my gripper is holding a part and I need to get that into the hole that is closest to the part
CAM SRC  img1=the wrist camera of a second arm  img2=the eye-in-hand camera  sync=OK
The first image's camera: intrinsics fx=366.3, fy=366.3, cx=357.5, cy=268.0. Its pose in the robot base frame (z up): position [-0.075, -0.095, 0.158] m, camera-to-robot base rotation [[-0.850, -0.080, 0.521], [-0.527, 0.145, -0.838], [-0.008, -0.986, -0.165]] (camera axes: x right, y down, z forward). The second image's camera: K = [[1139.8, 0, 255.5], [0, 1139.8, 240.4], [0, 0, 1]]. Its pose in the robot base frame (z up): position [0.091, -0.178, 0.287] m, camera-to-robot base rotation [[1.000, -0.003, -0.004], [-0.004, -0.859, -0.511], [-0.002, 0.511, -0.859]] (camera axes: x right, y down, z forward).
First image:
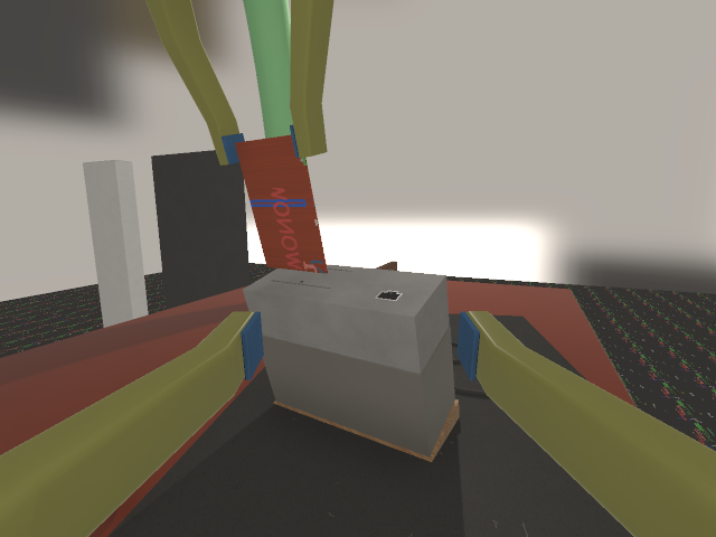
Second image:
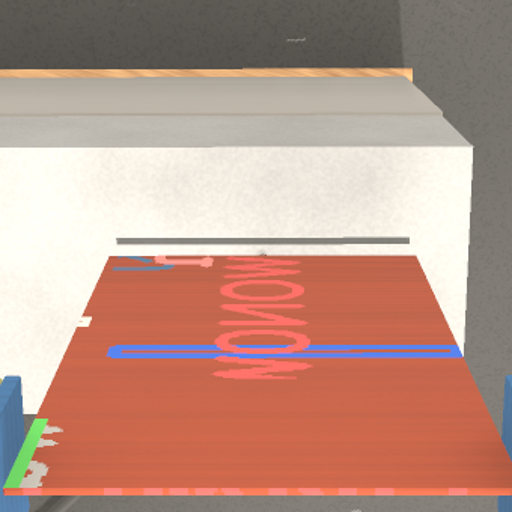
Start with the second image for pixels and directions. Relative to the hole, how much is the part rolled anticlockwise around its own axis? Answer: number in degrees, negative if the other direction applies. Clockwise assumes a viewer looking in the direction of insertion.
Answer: 0

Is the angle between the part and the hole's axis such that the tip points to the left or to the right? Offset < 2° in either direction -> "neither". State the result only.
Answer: neither

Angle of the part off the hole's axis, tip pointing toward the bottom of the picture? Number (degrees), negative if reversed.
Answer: -1
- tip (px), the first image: (295,270)
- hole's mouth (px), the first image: (298,284)
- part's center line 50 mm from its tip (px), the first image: (279,198)
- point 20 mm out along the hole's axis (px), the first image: (292,257)
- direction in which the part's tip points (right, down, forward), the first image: [0.14, 0.91, 0.38]
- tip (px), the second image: (262,257)
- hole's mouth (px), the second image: (263,241)
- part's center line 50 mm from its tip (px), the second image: (262,363)
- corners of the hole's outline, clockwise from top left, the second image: (121,238), (404,237), (404,244), (121,244)
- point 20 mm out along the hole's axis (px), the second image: (263,271)
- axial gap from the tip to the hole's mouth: 10.7 mm
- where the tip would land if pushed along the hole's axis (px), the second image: (262,241)
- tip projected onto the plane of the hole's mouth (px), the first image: (299,284)

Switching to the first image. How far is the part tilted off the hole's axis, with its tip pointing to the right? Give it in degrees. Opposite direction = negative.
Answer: -1
